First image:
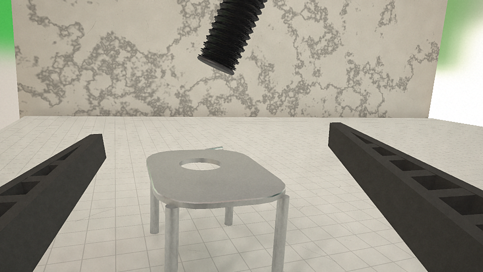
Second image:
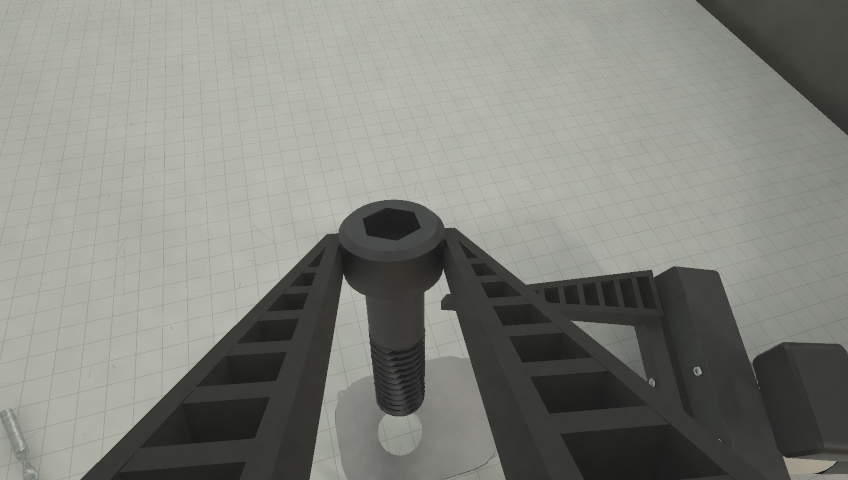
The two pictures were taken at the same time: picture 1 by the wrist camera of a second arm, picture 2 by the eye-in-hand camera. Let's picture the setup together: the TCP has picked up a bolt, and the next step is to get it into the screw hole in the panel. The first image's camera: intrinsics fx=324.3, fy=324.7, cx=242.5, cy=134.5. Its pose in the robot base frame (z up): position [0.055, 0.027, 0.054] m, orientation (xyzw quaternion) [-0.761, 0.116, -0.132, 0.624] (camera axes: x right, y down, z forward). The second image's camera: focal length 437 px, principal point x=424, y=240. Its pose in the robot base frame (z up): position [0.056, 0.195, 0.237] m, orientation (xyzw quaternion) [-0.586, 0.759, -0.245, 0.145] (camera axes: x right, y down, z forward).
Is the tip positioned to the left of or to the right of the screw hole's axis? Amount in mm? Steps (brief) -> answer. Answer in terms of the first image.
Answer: Tip at x=215, y=67, screw hole at x=200, y=163
Gap along the axis ≈ 47.8 mm
Pushed straight in, it lands at x=211, y=163
Its miss has a component of 10.5 px to the right
Scale that way ≈ 2.0 px/mm
Offset = 10.5 / 2.0 = 5.2 mm
Answer: 5.2 mm right

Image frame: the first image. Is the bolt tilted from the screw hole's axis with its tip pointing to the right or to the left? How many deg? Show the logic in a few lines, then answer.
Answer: Tip at x=215, y=67
30 mm back along its center line: x=241, y=8
If it were straight, that would be at x=218, y=0
The difference has a component of 23.6 px to the right
At about 2.15 px/mm, that's 23.6 / 2.15 = 11.0 mm
Its upper end leans asin(11.0 / 30) = 22° that way, so its tip points to the left
Answer: 22° left

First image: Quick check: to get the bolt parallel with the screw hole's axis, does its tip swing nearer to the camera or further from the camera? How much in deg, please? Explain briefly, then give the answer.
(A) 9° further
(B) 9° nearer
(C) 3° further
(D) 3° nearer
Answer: If it were straight, the bolt would be seen about 91° from end-on
It's seen about 94° from end-on
Its upper end leans 94 - 91 = 3° further from the camera, so its tip points nearer to the camera
Answer: C
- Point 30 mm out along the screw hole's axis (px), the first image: x=202, y=103
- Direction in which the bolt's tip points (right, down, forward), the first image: [-0.41, 0.91, 0.08]
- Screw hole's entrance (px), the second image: x=400, y=430
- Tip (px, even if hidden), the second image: x=400, y=395
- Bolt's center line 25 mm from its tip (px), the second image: x=398, y=354
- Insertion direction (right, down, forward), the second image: [-0.07, 0.54, 0.84]
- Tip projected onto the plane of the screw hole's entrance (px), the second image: x=398, y=419
